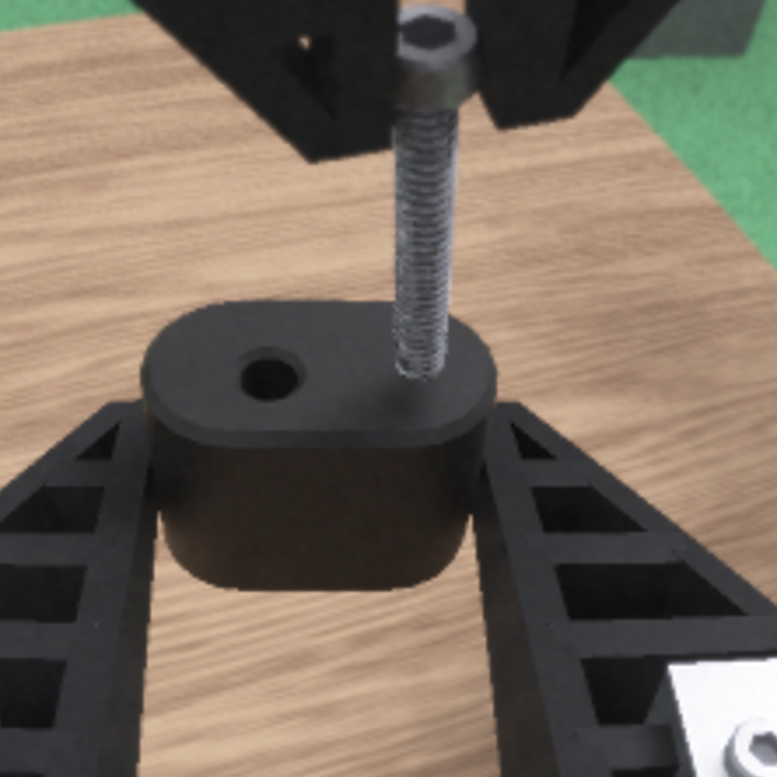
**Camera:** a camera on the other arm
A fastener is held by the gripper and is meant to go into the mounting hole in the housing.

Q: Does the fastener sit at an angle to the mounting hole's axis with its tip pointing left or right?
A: Right

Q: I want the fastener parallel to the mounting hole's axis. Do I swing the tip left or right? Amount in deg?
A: Left, 4.0 degrees

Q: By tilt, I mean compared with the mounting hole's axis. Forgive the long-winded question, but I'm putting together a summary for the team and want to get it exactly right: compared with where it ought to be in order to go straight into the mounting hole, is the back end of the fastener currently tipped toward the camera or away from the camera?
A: Toward

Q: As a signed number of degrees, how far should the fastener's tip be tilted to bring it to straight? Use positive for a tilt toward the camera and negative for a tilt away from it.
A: +7.3°

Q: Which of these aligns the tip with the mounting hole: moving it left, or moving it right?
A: Left
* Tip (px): (419, 361)
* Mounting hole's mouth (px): (268, 373)
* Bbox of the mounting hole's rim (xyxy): [239, 352, 297, 395]
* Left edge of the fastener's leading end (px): (394, 361)
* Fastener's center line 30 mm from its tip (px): (427, 51)
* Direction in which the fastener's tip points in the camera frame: [0.08, 0.50, 0.86]
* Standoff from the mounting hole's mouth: 2.0 mm
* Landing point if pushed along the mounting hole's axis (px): (417, 379)
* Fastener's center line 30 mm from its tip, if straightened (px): (461, 17)
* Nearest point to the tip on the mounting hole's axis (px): (268, 355)
